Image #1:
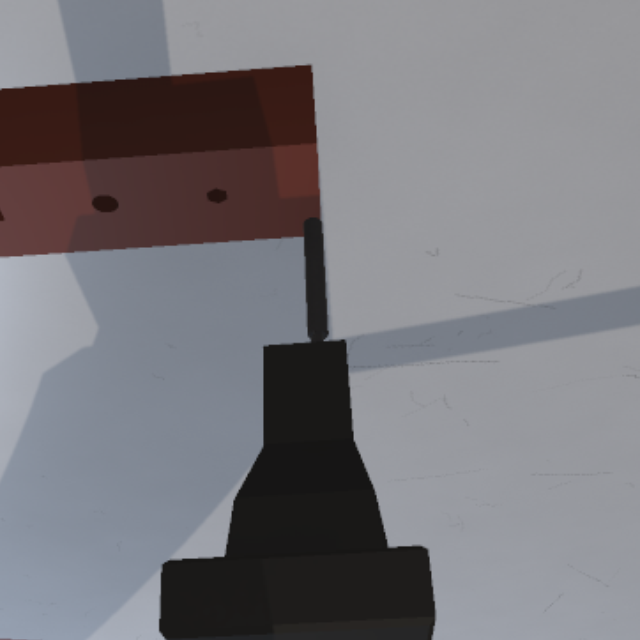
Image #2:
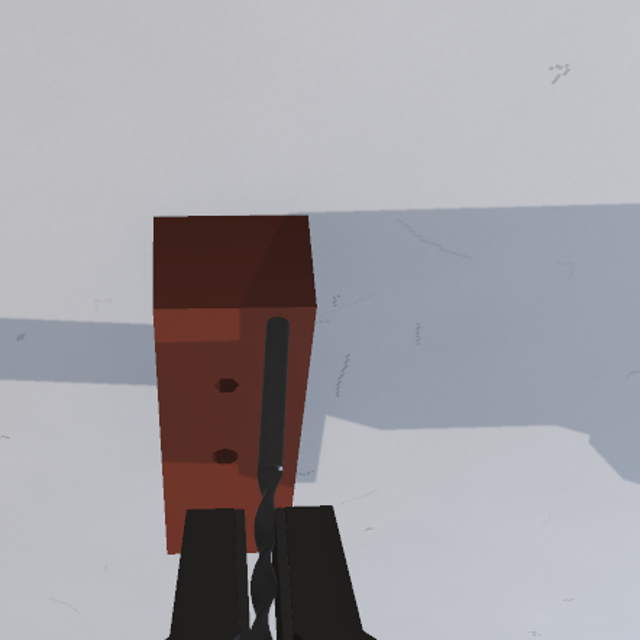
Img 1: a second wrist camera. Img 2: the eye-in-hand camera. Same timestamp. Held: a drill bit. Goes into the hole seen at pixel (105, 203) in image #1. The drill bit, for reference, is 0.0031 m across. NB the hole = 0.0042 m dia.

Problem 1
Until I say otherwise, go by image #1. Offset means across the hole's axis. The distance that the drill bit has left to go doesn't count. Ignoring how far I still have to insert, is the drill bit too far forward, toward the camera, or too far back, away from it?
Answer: It's too far back.
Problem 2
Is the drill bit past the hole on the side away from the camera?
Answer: Yes
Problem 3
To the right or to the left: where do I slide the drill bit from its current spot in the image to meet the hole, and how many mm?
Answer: To the left, 33.5 mm
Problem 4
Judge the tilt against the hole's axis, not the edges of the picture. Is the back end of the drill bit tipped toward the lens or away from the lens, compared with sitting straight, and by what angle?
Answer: Toward the lens, 5.3°
